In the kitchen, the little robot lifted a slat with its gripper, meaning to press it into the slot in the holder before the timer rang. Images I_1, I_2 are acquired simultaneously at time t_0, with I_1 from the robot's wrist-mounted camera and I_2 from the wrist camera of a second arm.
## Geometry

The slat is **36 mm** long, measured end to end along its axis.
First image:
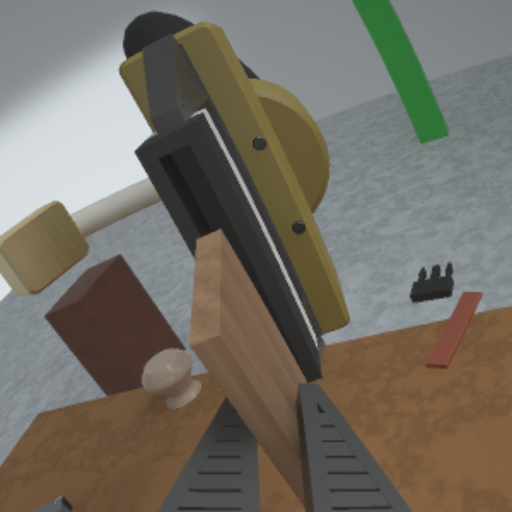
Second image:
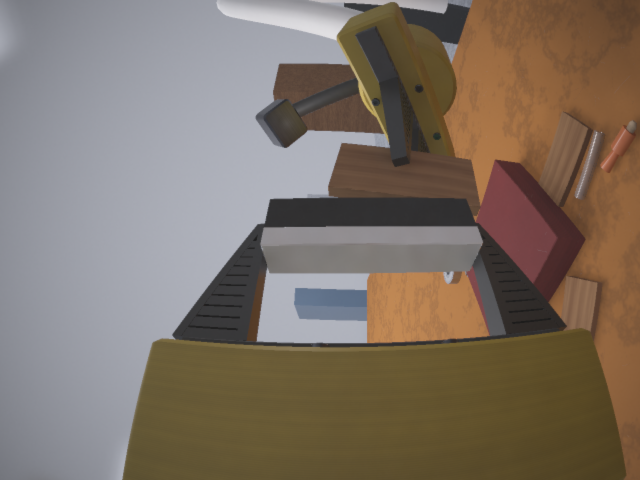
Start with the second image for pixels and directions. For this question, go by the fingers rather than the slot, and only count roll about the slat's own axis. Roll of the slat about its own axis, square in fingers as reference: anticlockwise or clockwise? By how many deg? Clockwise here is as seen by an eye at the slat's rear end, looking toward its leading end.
Anticlockwise, 27°
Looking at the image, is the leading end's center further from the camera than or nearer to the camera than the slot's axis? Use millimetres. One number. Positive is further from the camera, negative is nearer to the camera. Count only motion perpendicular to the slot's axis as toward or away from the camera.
5
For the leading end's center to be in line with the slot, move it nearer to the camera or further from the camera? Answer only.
Nearer
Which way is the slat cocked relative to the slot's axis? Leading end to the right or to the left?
Left
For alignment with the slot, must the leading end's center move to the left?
Yes
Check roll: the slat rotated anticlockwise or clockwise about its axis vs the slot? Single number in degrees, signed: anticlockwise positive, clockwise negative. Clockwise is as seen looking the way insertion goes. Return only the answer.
0
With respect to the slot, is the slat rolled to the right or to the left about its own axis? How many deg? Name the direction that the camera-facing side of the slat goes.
0°
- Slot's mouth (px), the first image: (237, 272)
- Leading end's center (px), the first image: (270, 338)
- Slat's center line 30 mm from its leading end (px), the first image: (278, 430)
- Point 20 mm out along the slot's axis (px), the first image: (234, 307)
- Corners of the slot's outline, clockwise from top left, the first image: (158, 158), (189, 143), (303, 371), (276, 380)
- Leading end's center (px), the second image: (404, 200)
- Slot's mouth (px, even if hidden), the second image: (369, 213)
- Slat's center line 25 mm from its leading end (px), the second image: (406, 166)
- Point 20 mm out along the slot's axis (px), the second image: (366, 182)
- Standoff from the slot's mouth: 10 mm
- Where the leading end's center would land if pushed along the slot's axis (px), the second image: (408, 216)
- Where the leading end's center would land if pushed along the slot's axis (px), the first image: (270, 320)
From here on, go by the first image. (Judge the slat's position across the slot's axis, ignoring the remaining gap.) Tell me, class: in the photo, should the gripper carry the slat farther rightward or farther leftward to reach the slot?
It should carry it farther leftward.
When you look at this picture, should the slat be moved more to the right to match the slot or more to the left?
left
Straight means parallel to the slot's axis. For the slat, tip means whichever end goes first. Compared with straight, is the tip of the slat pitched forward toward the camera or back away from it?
The tip is pitched forward toward the camera.
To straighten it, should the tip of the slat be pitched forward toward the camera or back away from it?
The tip should be pitched back away from the camera.
